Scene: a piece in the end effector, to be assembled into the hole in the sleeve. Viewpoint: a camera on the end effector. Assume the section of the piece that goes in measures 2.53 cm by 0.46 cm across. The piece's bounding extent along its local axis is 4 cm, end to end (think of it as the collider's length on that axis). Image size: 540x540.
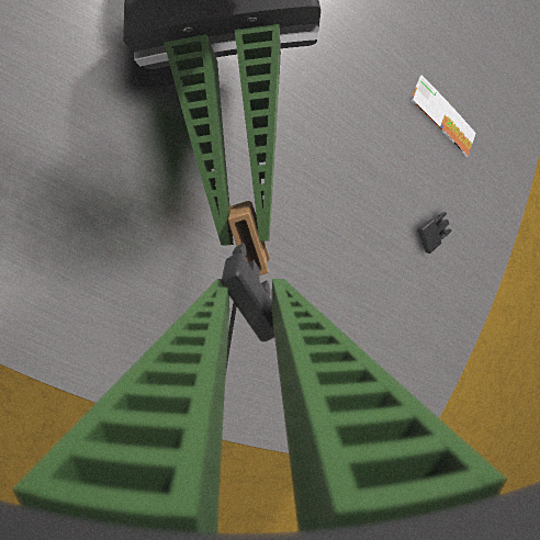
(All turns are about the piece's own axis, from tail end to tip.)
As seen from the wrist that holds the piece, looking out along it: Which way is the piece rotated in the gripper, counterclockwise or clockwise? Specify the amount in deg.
31° counterclockwise
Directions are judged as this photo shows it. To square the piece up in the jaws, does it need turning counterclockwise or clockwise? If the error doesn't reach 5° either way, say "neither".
clockwise
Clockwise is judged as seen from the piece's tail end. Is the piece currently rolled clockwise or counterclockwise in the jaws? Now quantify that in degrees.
31° counterclockwise
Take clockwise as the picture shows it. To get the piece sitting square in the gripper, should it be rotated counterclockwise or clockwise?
clockwise
